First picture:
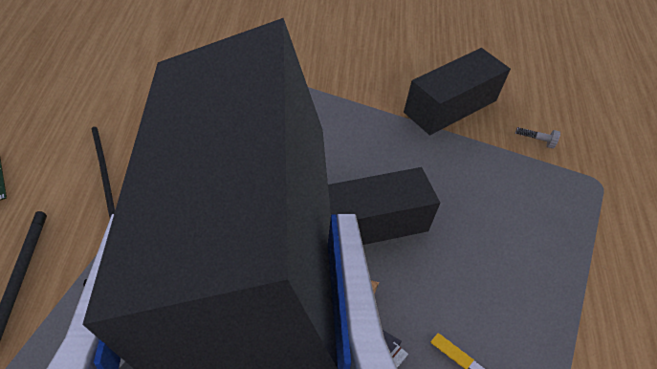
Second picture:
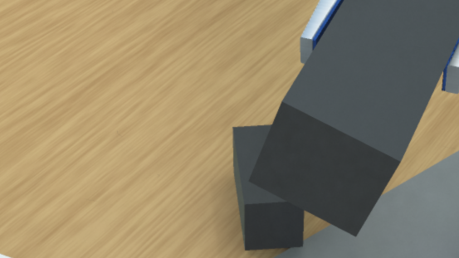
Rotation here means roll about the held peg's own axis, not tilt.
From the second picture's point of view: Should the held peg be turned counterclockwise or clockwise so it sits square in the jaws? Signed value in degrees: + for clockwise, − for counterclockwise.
-20
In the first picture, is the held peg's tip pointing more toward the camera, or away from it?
Away
